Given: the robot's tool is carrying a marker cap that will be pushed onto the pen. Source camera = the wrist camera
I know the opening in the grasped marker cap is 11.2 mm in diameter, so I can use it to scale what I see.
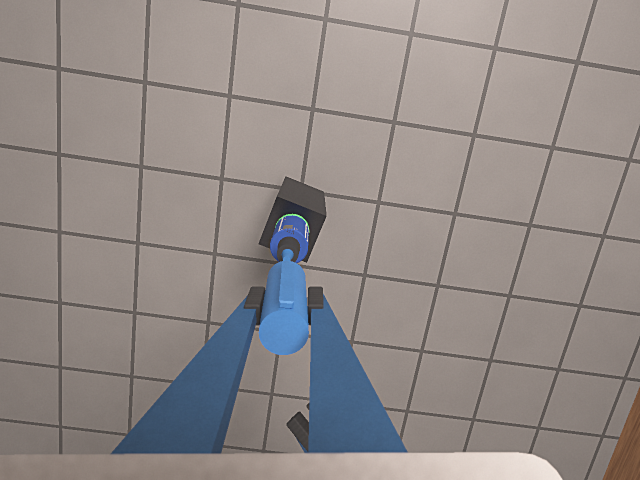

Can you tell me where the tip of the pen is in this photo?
[286, 259]
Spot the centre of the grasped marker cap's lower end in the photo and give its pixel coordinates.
[286, 278]
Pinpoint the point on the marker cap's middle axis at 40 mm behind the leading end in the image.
[284, 325]
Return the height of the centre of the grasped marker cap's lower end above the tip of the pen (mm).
18.6 mm
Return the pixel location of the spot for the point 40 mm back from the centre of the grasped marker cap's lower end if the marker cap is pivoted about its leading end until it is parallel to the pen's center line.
[278, 325]
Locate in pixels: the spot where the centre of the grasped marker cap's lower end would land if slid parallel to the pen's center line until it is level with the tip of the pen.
[289, 262]
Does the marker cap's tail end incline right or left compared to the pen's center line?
right
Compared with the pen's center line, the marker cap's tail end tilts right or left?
right
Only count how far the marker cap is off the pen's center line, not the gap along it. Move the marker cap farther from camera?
No
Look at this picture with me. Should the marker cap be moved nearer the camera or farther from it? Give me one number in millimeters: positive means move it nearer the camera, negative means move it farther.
+1.1 mm
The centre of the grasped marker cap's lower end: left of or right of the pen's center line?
right
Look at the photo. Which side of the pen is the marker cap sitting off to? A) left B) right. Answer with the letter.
B
